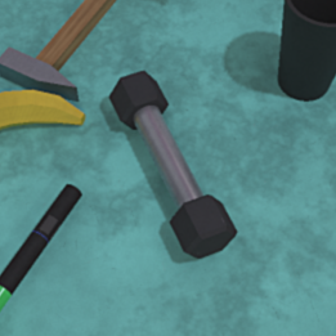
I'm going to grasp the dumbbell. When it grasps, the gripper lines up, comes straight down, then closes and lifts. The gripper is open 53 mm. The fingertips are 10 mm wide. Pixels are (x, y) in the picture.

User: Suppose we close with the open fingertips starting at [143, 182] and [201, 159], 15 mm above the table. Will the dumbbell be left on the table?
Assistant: No
